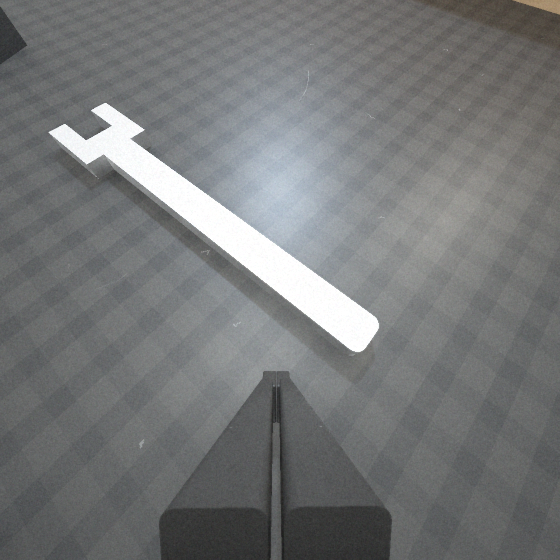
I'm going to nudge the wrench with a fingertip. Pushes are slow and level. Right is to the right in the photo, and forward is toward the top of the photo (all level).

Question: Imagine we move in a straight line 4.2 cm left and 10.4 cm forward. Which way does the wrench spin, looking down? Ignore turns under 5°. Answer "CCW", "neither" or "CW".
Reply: CCW
